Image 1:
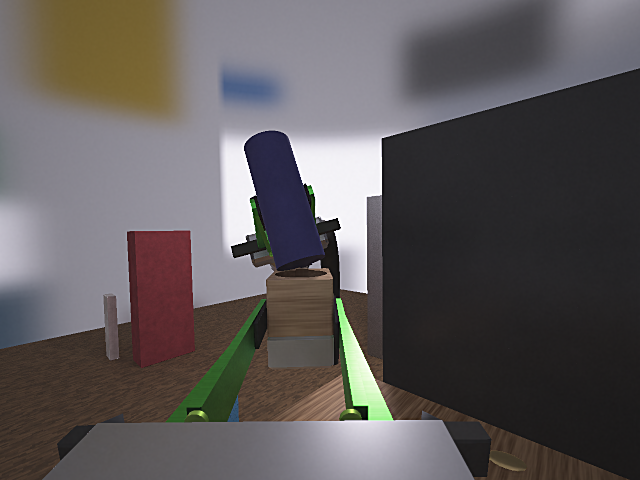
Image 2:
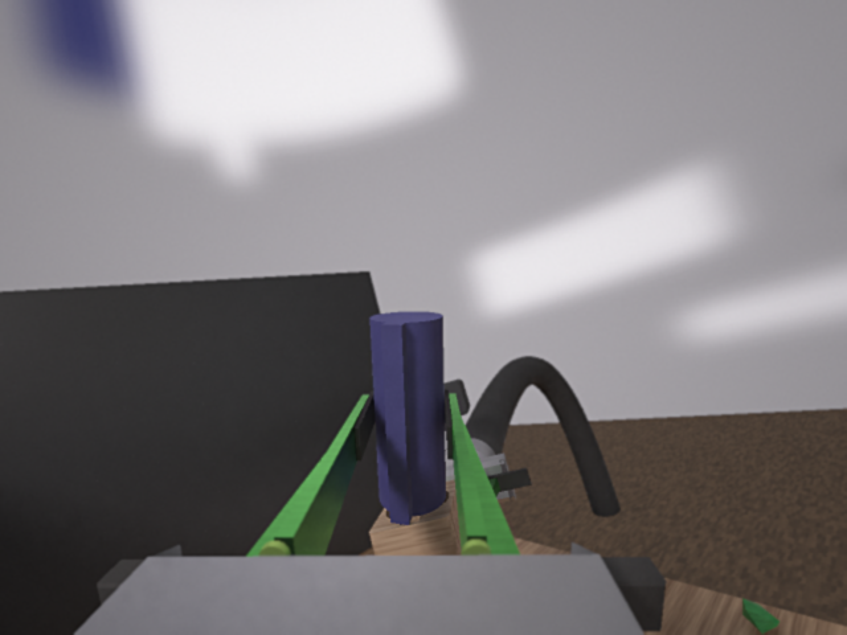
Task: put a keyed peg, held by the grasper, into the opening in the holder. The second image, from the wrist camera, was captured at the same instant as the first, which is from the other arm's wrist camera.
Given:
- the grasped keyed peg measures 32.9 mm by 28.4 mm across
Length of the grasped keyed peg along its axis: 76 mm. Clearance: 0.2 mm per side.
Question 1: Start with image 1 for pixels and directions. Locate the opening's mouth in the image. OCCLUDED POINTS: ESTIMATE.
[301, 273]
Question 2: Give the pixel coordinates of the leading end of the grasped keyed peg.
[301, 263]
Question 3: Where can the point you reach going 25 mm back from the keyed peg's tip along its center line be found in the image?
[289, 222]
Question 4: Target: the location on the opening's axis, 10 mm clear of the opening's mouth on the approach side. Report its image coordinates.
[300, 255]
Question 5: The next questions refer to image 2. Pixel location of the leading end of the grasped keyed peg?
[412, 493]
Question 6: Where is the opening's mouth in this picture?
[417, 503]
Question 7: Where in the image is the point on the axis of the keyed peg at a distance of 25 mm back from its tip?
[410, 439]
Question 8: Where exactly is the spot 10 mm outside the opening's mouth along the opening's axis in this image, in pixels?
[411, 480]
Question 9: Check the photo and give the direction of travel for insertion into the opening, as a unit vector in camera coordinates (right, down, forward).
[0.26, 0.96, -0.11]
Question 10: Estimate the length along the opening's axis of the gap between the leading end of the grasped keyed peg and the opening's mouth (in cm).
0.54
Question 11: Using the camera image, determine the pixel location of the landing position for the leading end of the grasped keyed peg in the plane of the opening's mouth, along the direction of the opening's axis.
[416, 506]
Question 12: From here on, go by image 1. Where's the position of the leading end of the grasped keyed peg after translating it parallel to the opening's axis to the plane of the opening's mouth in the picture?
[301, 272]
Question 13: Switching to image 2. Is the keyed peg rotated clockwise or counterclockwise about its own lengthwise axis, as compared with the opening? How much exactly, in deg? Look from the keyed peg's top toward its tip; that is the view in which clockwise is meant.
7 deg clockwise
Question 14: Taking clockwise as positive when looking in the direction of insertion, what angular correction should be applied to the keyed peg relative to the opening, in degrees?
-7°
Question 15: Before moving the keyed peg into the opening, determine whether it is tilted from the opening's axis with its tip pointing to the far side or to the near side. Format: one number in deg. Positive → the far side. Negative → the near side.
+19
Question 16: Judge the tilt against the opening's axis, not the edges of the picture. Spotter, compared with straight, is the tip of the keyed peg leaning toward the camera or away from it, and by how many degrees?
Away from the camera, 19°
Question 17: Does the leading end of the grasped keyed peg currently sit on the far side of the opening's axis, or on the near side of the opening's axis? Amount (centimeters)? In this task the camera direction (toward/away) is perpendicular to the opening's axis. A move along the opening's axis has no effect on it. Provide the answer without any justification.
0.31 cm to the near side
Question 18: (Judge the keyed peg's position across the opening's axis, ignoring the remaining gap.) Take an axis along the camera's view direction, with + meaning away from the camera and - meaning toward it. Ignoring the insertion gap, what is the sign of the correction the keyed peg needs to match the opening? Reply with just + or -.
+
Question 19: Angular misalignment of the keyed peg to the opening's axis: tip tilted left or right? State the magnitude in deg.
11 deg left
